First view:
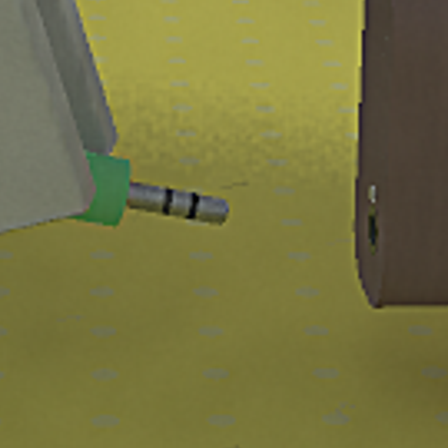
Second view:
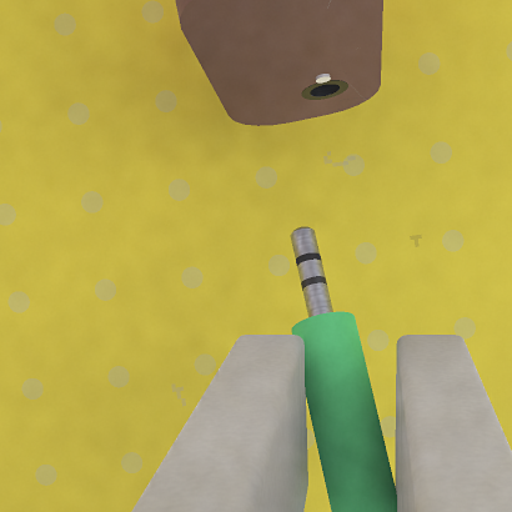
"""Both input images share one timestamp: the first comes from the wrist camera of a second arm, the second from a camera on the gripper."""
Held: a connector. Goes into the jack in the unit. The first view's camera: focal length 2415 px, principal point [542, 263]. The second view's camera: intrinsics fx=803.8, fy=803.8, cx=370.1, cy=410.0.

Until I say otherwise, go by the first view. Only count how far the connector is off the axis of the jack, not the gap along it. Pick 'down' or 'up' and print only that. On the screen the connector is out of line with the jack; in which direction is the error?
up
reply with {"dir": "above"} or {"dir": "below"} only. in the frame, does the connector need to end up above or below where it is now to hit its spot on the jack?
{"dir": "below"}
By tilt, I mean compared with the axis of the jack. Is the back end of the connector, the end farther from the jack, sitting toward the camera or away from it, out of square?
Toward the camera
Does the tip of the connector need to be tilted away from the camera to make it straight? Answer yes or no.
no
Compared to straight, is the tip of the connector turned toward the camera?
No
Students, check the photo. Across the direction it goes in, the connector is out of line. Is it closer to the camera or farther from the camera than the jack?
Farther
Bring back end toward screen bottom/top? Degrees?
Toward screen bottom, 11°
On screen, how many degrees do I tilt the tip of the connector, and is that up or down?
11°, up
